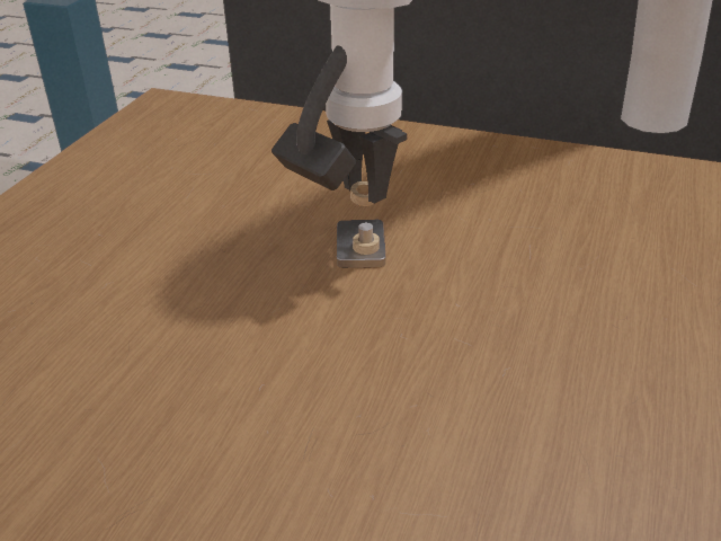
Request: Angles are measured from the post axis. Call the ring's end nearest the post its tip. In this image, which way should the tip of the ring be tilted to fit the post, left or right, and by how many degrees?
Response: Right, 5.2 degrees
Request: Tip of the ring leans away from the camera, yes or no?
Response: Yes
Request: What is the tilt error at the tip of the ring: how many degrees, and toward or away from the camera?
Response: 7.1° away from the camera
